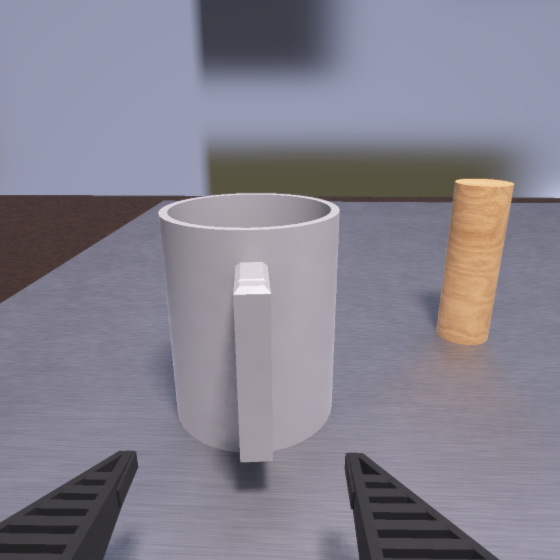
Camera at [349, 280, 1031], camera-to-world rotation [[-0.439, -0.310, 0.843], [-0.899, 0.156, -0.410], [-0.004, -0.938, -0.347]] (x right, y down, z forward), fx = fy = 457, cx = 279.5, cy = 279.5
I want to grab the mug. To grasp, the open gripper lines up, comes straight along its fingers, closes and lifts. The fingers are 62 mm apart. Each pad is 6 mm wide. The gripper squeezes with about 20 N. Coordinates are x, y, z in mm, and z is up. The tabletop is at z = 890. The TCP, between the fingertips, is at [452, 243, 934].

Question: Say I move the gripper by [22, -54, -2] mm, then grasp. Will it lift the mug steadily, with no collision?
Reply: No.
